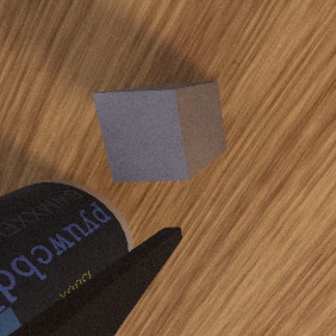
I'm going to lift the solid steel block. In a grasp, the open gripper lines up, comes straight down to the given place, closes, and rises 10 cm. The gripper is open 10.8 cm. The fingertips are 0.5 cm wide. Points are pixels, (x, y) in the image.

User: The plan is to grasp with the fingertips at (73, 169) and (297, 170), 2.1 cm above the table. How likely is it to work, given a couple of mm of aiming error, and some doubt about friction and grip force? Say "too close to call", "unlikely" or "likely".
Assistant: too close to call
